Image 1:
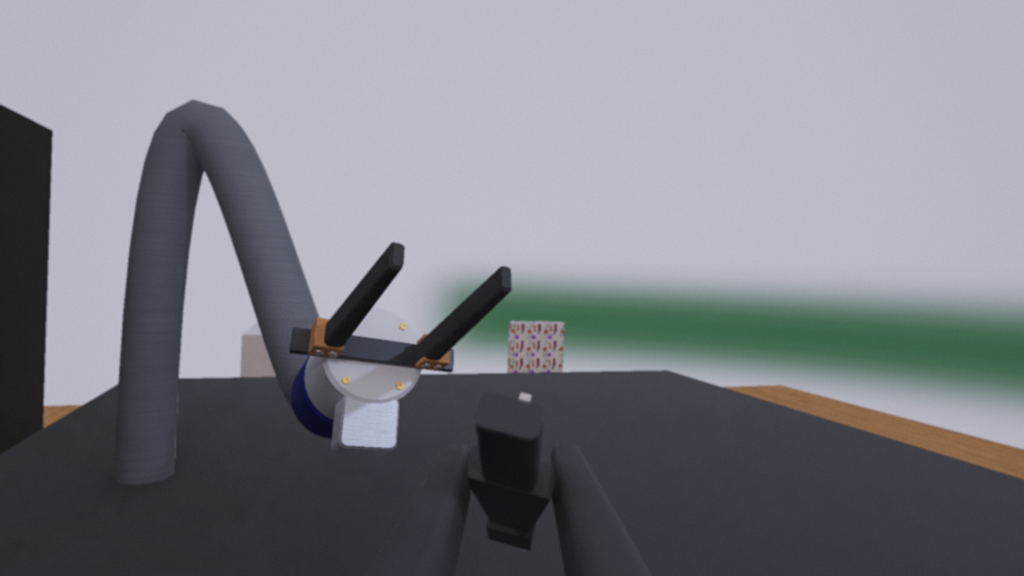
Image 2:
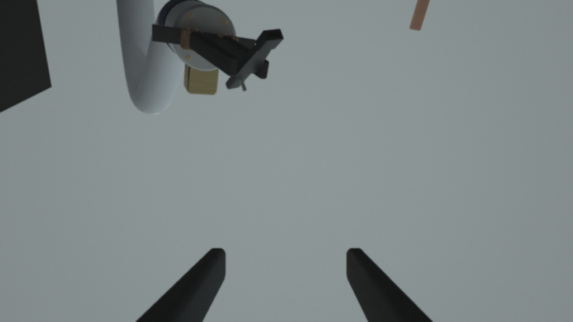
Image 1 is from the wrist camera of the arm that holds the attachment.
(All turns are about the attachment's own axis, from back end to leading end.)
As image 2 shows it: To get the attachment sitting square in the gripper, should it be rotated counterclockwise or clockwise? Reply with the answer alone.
clockwise

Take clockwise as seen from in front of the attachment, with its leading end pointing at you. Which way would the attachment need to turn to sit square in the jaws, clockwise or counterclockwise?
clockwise
